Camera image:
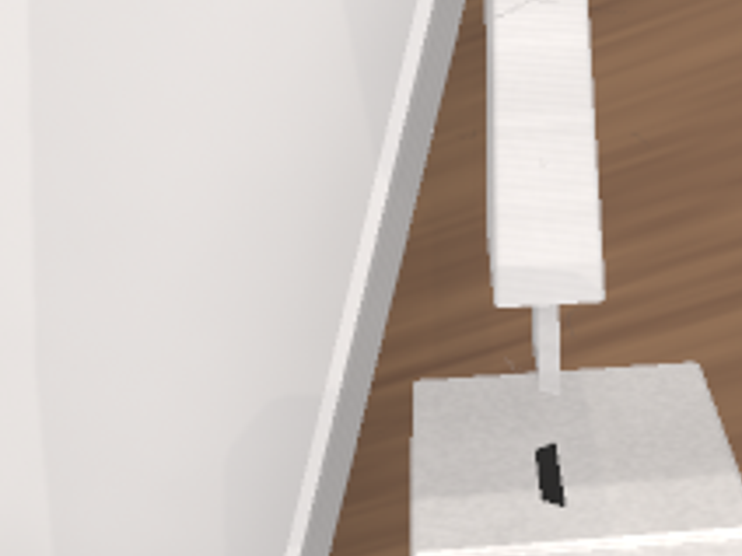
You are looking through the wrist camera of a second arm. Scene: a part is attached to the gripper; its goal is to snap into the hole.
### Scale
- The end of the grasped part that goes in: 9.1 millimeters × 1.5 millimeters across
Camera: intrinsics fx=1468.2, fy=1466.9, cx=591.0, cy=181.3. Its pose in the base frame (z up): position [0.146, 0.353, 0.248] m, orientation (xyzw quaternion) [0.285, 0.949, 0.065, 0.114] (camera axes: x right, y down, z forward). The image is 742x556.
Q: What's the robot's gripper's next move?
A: It's lined up and straight, so guide it straight in.
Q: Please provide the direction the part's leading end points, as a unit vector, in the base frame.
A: [0.57, 0.80, -0.18]
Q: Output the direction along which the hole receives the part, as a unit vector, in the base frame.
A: [0.57, 0.80, -0.18]
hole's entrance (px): [549, 474]
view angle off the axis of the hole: 57°
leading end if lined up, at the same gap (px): [545, 368]
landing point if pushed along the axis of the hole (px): [549, 474]
